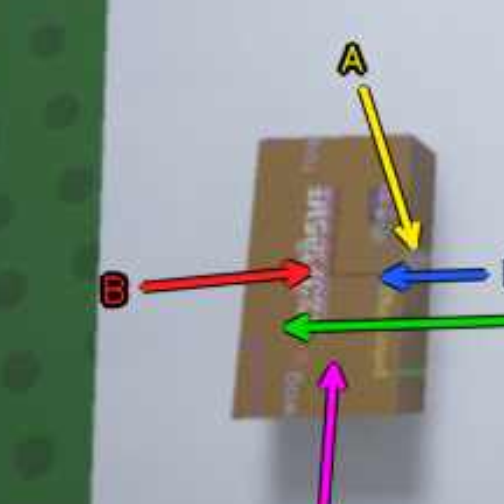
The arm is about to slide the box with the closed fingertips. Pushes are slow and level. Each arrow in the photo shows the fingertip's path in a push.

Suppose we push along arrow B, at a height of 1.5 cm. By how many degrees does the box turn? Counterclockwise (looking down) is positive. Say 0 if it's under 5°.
0
